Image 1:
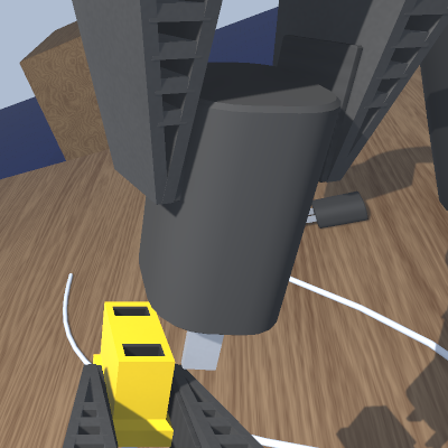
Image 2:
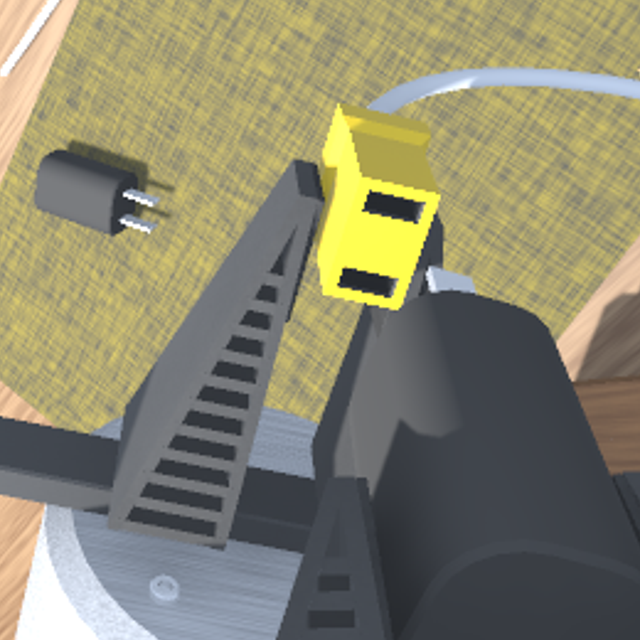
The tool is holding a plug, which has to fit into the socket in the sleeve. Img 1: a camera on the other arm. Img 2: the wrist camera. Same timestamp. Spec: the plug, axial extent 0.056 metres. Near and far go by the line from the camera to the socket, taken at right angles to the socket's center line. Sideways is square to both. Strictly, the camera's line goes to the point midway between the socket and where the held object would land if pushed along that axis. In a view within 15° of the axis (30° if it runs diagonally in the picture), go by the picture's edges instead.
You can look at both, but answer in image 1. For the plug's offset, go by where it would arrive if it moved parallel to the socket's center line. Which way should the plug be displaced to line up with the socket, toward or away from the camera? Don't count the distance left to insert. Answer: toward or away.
away

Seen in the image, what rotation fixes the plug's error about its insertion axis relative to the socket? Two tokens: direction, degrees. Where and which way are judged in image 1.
anticlockwise 4

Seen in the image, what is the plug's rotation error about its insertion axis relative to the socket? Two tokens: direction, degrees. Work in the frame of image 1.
clockwise 4

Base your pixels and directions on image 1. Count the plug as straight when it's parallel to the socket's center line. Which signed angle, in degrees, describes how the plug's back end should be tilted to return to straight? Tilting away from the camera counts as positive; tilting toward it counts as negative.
+3°

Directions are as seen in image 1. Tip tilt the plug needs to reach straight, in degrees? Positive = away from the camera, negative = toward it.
-3°

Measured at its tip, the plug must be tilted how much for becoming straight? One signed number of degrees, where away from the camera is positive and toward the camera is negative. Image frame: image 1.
-3°

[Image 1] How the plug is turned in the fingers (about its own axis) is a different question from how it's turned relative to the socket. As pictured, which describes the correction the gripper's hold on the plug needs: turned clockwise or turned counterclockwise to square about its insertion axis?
It needs to be turned counterclockwise.

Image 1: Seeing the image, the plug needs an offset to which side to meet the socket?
The left

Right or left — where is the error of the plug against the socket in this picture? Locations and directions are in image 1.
Right
